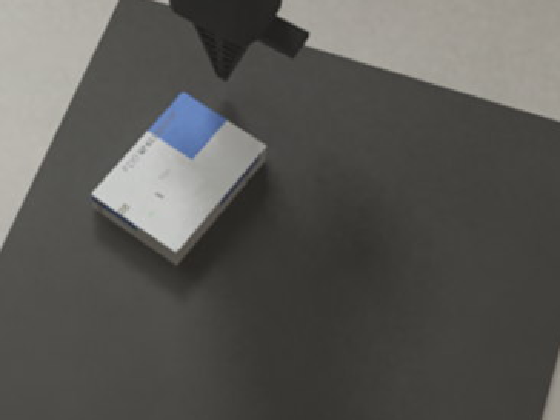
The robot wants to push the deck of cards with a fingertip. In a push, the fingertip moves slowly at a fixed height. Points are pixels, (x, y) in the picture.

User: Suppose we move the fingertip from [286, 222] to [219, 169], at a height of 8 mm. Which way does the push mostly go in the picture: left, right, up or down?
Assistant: left

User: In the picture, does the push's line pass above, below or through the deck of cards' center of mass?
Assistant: Above it

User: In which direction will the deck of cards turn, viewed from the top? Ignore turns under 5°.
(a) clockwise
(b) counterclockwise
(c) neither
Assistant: b
